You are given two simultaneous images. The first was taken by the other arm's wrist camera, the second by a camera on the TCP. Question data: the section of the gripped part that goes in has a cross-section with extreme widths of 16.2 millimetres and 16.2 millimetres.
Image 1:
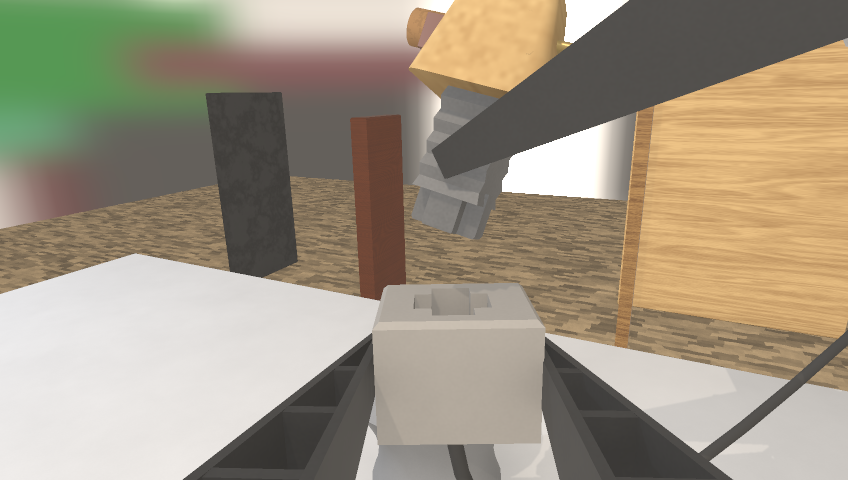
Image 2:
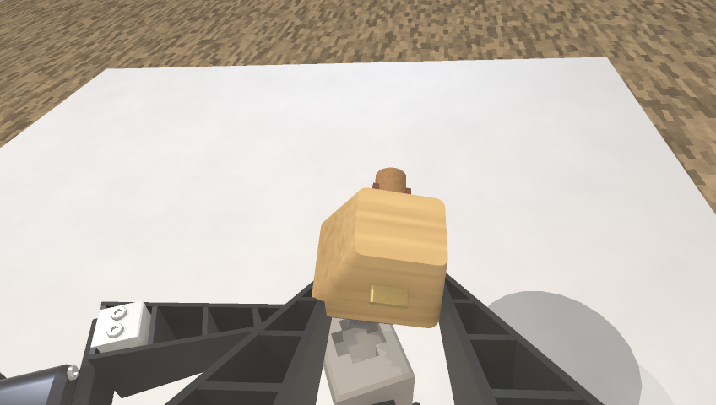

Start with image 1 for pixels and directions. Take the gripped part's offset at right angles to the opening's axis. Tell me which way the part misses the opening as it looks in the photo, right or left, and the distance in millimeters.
Left, 1.2 millimeters

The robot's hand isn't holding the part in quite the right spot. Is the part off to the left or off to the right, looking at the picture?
It's off to the left.

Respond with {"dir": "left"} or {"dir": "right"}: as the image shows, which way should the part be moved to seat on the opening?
{"dir": "right"}

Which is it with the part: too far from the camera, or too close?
Too far from the camera, 1.4 mm.

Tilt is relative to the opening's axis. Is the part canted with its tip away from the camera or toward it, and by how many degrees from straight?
Tip toward the camera, 8°

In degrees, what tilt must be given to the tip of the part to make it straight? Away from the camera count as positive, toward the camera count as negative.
+8°

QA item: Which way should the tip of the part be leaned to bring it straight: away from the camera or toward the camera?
The tip should be leaned 8° away from the camera.

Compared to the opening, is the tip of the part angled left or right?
Left.

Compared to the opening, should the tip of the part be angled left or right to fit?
Right.

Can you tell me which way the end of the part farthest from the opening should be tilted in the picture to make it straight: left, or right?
Left
